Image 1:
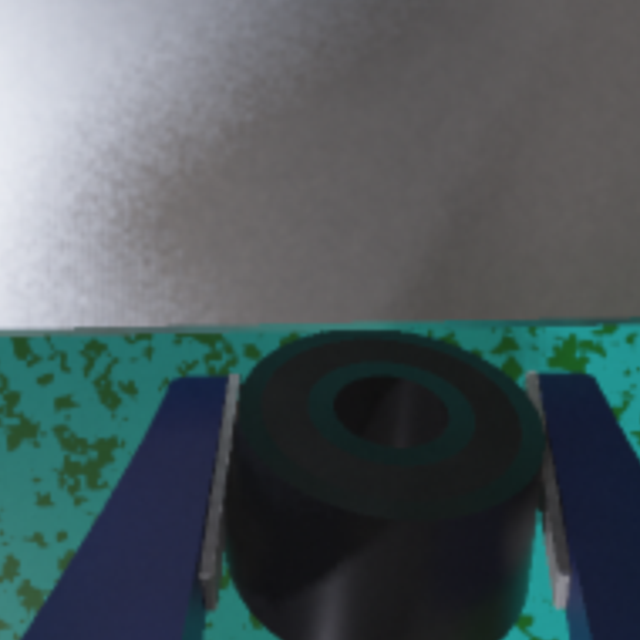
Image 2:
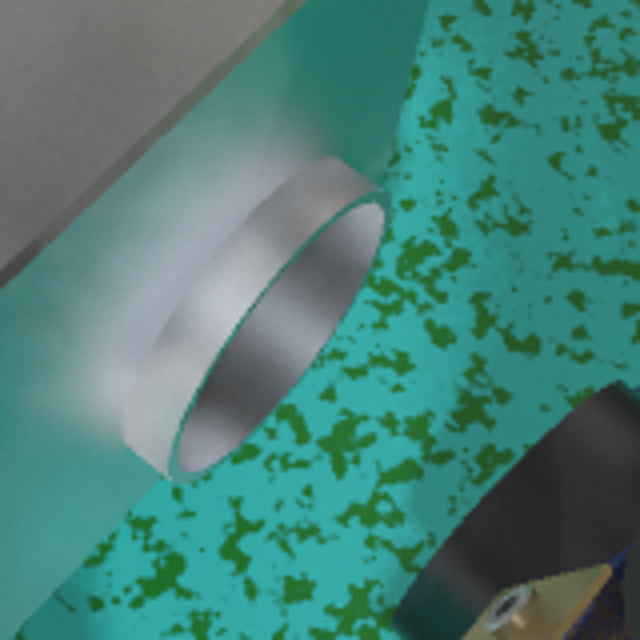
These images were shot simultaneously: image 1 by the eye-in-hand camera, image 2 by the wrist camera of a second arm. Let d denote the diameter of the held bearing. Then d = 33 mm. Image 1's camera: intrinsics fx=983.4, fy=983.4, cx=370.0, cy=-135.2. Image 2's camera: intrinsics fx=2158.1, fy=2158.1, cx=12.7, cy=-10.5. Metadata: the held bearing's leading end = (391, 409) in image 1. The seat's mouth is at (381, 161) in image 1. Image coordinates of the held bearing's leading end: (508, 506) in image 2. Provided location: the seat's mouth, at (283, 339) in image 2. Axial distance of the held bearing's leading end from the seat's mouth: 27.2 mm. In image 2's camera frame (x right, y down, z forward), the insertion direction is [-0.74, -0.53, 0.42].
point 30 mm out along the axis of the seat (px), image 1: (385, 440)
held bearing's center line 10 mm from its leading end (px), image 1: (381, 498)
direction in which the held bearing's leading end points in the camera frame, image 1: [0.10, -0.99, -0.05]
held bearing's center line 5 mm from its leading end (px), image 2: (548, 543)
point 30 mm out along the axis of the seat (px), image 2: (530, 525)
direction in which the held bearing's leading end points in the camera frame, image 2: [-0.66, -0.61, 0.44]
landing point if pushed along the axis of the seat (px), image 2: (286, 338)
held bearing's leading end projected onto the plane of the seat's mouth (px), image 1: (388, 158)
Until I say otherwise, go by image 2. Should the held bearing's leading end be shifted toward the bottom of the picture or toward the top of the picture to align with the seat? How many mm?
down, 0.2 mm
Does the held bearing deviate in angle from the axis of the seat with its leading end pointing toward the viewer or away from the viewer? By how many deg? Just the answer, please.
away, 1°
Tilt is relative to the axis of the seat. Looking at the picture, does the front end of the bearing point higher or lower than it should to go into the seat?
higher
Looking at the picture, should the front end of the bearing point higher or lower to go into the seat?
lower
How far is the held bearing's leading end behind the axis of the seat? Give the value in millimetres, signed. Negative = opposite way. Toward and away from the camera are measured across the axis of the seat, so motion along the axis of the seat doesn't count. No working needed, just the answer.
1.1
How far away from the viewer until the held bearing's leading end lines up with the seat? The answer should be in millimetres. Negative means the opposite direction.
-1.1
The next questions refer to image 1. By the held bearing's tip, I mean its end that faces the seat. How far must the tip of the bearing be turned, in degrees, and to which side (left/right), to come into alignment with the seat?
6 degrees, left
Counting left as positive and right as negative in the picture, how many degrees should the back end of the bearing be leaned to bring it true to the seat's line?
-6°
